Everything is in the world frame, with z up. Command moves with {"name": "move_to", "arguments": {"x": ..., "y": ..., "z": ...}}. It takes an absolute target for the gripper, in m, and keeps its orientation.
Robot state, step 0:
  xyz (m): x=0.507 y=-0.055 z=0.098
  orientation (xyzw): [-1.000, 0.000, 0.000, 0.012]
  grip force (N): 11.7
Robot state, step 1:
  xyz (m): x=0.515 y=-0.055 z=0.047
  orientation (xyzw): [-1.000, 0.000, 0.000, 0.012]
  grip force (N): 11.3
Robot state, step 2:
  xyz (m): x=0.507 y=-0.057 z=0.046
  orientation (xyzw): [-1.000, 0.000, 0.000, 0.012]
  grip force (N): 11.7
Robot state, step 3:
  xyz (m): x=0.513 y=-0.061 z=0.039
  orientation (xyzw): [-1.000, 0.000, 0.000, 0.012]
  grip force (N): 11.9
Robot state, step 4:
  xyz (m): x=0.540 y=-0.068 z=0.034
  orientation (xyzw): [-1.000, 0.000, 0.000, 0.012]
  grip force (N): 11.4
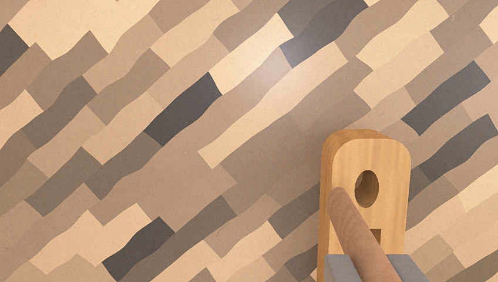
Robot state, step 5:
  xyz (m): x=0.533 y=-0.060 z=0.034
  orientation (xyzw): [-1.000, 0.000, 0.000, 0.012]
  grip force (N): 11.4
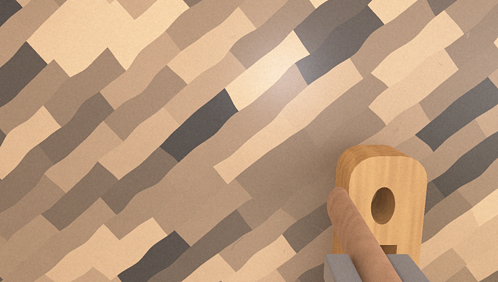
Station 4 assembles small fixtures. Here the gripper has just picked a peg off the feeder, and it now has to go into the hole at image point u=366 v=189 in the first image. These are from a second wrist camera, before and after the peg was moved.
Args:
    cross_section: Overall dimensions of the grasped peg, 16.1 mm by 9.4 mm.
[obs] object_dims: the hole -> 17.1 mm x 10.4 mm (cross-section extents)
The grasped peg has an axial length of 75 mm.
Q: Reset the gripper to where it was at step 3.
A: {"name": "move_to", "arguments": {"x": 0.513, "y": -0.061, "z": 0.039}}
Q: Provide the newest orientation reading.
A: [-1.000, 0.000, 0.000, 0.012]
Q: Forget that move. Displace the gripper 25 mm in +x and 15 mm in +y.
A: {"name": "move_to", "arguments": {"x": 0.558, "y": -0.045, "z": 0.034}}
